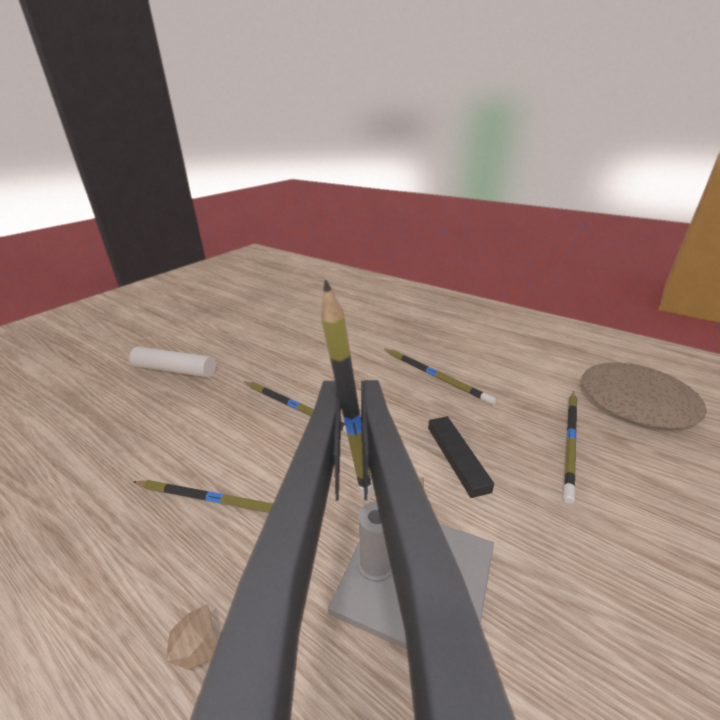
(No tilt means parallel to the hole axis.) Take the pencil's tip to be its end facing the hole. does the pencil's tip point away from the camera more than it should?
yes
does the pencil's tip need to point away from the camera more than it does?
no
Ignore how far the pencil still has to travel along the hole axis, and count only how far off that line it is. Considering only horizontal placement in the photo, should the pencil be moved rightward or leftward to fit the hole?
It should be moved rightward.
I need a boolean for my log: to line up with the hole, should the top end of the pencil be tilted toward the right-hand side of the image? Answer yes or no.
yes
